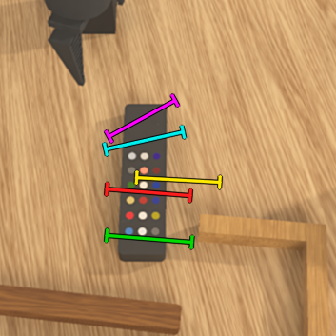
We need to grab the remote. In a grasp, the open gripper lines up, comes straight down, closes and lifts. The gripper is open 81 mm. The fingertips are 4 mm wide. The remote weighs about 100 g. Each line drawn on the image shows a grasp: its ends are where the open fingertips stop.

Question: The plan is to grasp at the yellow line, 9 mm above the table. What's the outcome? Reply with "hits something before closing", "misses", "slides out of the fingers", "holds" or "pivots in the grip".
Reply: hits something before closing
